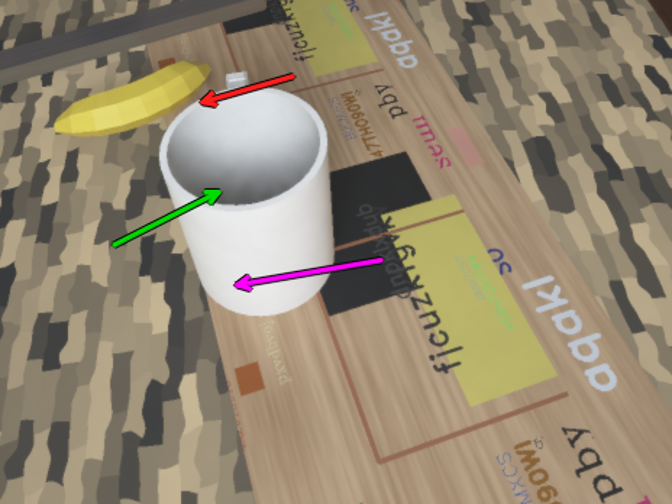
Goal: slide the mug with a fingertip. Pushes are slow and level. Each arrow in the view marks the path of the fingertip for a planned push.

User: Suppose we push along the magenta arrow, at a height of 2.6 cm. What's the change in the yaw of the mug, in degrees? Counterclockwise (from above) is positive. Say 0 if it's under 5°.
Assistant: -48
